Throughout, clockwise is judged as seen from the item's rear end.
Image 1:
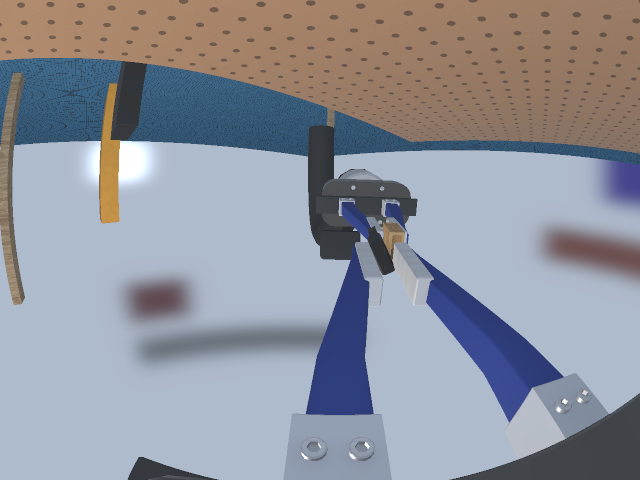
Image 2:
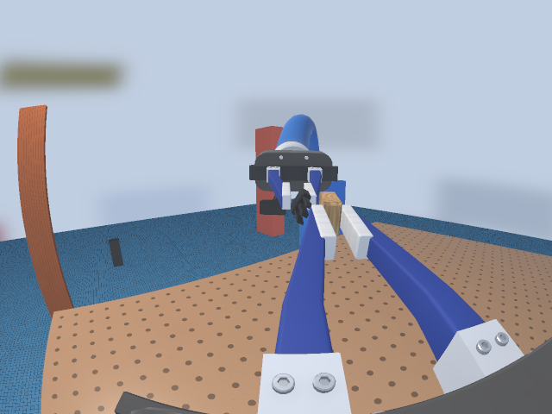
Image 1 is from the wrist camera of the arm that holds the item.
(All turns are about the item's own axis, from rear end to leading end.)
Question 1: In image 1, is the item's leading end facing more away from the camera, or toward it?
Away
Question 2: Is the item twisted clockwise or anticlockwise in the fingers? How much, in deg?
Anticlockwise, 28°
